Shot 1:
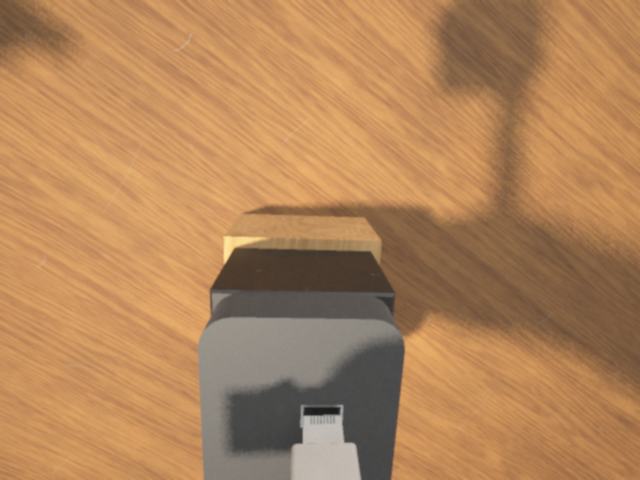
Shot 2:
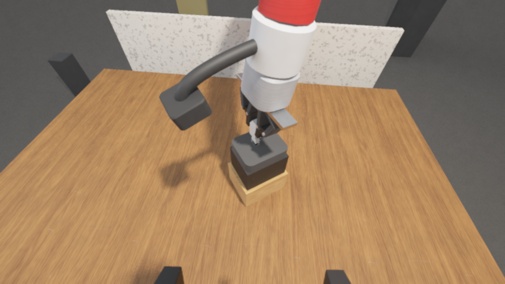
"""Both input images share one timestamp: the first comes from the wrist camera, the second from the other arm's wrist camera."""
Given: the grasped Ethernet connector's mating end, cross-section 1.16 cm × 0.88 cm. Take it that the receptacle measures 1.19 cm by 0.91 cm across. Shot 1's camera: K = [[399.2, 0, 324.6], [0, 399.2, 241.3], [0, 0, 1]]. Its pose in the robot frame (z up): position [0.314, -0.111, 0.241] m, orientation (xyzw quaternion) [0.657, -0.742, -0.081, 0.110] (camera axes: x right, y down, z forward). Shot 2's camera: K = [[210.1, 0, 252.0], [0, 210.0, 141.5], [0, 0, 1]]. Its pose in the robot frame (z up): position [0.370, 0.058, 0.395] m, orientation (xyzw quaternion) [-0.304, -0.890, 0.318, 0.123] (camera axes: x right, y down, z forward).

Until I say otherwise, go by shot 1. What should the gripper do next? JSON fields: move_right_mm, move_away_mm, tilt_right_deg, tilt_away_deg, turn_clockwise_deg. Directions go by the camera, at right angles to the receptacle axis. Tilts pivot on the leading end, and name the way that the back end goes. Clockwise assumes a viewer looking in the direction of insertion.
{"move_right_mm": 0.0, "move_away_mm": 0.0, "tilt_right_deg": 1, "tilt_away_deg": 0, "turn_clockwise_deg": 2}

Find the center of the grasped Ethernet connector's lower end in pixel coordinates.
[322, 424]

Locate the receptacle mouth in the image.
[321, 416]

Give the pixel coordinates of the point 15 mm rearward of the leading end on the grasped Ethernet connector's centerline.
[323, 462]

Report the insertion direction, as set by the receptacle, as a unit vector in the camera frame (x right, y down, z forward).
[-0.06, -0.26, 0.96]

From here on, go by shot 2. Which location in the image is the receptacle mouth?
[255, 142]

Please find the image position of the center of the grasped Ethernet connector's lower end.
[255, 140]

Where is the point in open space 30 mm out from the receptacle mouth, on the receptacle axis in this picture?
[255, 129]

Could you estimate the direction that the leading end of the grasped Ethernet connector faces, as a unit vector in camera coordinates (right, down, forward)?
[-0.04, 0.63, 0.78]

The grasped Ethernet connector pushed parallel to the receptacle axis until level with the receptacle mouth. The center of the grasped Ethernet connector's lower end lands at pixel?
[255, 142]

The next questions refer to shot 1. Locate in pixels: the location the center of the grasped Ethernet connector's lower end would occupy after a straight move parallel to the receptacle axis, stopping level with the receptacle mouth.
[321, 416]

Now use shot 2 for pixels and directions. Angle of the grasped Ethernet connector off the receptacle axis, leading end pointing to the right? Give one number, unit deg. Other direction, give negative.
-1

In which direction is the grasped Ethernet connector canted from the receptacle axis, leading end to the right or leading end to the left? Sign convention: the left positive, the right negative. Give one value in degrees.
1
